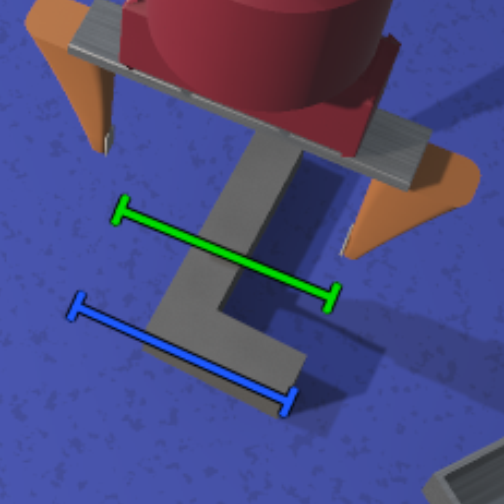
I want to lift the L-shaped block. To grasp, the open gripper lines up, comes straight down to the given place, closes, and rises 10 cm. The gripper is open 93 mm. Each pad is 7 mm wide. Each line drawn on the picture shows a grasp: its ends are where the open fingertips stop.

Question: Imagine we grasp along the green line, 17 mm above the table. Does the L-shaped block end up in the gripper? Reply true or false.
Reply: true
